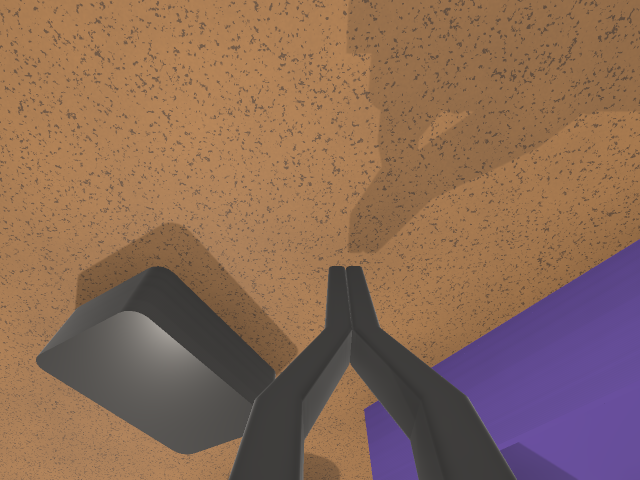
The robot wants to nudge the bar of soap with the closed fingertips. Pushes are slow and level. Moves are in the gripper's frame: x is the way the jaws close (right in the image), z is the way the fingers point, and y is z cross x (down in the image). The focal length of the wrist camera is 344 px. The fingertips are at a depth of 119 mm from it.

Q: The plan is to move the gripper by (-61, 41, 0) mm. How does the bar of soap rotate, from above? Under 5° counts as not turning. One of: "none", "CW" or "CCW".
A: none

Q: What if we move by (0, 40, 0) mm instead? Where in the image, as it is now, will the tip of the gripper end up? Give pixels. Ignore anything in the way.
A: (340, 360)

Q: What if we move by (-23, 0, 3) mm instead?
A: (278, 281)

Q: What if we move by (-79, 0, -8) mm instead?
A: (102, 304)

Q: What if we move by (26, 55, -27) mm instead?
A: (415, 450)

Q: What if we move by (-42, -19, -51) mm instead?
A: (149, 383)

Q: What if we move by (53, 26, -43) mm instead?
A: (537, 454)

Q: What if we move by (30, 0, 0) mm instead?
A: (429, 285)
